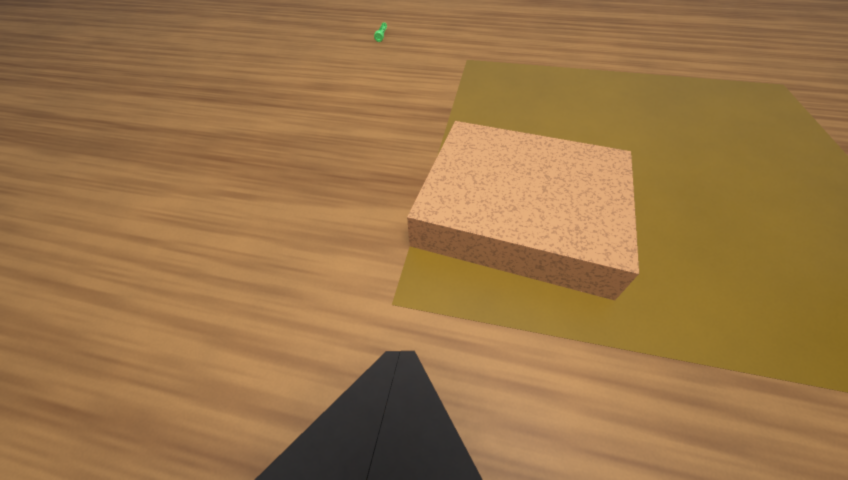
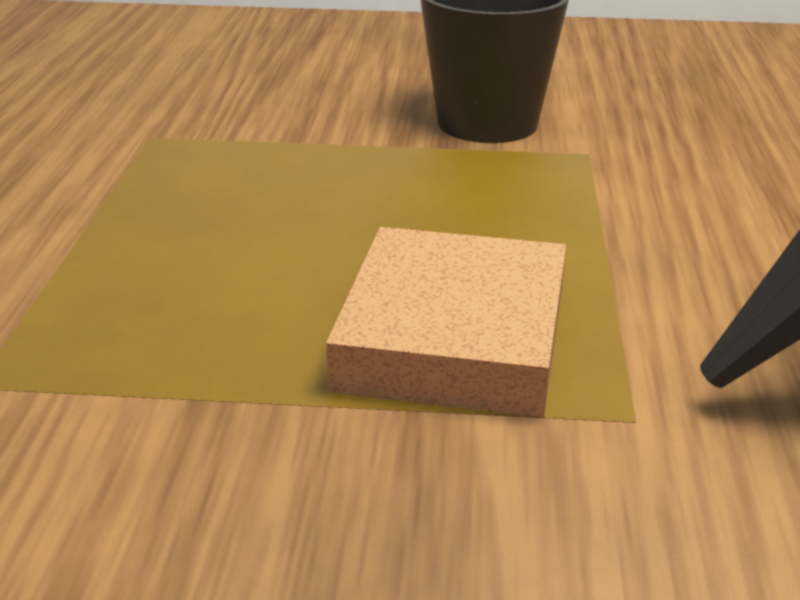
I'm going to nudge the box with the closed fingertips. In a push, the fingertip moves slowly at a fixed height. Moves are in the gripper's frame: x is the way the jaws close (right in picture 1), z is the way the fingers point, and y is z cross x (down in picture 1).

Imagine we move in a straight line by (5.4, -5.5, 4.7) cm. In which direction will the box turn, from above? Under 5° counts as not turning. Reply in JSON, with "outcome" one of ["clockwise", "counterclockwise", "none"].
{"outcome": "none"}

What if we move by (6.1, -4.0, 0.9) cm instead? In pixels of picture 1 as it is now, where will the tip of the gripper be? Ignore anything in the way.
(556, 244)
